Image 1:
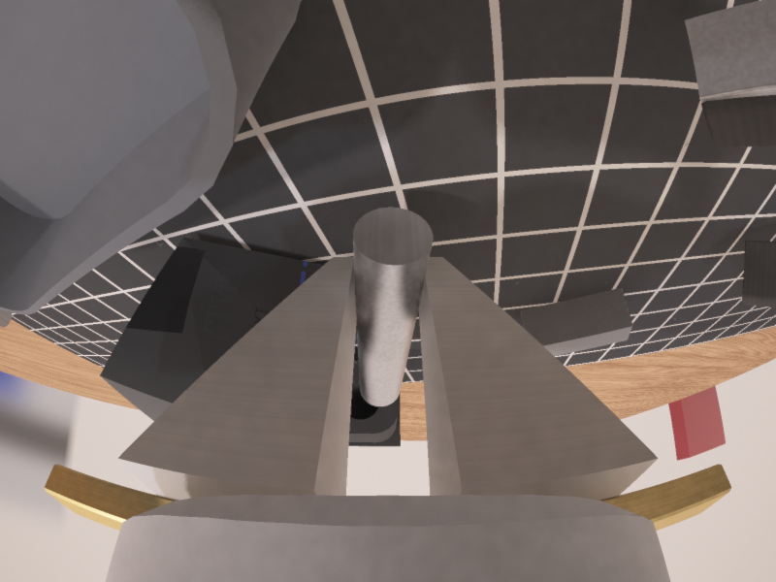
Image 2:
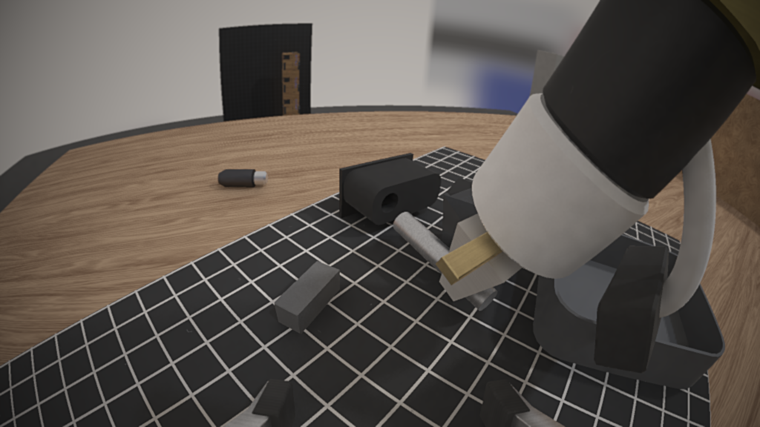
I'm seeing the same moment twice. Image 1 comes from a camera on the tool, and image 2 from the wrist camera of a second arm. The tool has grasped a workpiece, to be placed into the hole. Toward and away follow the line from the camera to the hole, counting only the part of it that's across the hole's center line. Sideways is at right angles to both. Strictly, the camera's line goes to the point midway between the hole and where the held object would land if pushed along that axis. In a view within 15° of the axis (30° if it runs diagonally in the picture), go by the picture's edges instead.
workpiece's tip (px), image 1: [380, 387]
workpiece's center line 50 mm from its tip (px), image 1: [385, 322]
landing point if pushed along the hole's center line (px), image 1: [381, 400]
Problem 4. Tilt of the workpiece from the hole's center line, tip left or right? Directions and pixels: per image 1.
left
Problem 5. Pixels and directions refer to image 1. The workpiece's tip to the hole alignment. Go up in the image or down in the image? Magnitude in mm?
down, 0.3 mm
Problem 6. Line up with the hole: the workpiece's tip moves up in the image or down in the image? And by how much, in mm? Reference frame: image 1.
down, 0.3 mm
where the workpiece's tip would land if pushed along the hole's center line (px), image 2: [380, 206]
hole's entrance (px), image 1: [360, 401]
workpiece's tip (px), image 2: [402, 221]
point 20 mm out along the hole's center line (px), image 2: [407, 214]
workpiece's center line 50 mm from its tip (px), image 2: [450, 265]
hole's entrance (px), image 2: [389, 202]
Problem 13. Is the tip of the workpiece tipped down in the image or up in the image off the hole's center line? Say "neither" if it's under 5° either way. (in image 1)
down
